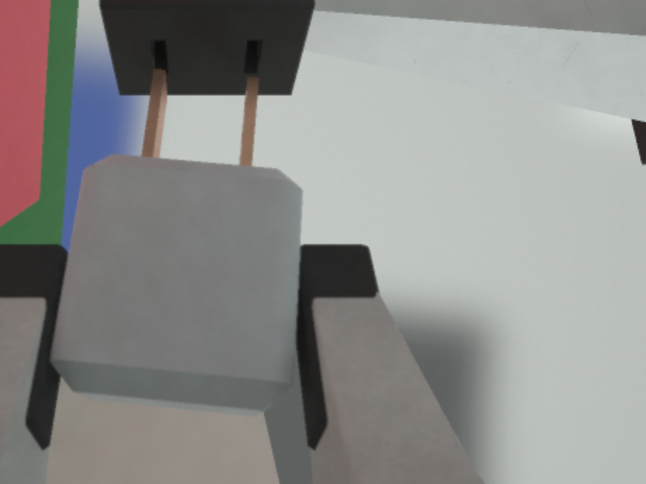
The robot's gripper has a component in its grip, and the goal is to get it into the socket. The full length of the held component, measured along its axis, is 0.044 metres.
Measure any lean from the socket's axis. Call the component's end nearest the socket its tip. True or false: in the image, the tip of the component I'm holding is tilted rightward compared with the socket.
True
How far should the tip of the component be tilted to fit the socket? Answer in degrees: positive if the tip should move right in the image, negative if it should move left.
-6°
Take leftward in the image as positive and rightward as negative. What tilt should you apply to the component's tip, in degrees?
6°
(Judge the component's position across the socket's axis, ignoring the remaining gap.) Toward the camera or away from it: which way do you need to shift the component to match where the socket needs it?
Toward
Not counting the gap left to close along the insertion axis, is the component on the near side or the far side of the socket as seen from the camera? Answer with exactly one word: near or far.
far
